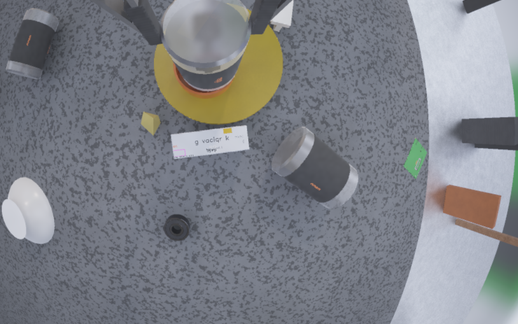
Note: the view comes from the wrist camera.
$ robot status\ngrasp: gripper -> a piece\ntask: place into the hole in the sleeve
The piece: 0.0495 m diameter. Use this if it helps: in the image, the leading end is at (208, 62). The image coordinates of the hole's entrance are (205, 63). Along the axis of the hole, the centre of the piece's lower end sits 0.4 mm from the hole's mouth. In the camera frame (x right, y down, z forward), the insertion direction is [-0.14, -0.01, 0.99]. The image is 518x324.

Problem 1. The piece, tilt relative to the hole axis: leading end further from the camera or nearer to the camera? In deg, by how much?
further, 1°
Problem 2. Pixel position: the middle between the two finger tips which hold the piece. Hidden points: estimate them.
(206, 31)
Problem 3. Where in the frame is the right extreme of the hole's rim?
(235, 60)
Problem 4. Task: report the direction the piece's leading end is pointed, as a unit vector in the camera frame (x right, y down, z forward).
[-0.13, -0.02, 0.99]
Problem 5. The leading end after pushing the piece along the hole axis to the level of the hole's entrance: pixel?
(208, 63)
